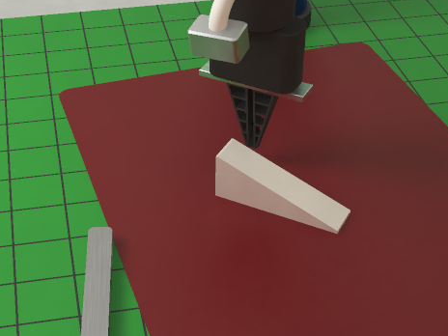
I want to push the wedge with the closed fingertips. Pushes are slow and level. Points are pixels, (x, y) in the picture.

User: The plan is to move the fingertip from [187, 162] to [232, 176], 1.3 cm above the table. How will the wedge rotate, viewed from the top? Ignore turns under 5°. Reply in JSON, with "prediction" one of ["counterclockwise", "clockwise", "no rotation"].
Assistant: {"prediction": "no rotation"}
